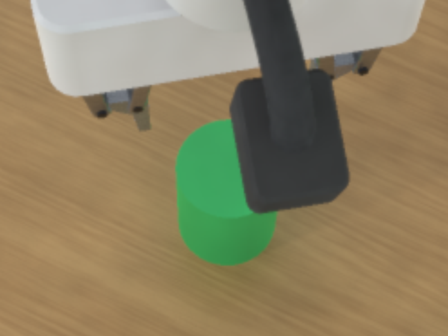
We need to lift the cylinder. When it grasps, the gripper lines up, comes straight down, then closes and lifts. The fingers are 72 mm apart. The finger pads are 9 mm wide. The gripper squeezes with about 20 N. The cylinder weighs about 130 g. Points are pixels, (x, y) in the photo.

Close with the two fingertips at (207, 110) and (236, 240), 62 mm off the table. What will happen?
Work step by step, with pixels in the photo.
Way in: clear.
The fingers overlap it by 6 mm from their tips.
Width at the pads: 52 mm
Once gripped, the pads press on it head-on.
Weight: about 130 g
Center of mass: (228, 195), 4 mm horizontally from the middle of where it's gripped
The pads can hold that.
Answer: It's held firmly, and lifts cleanly.
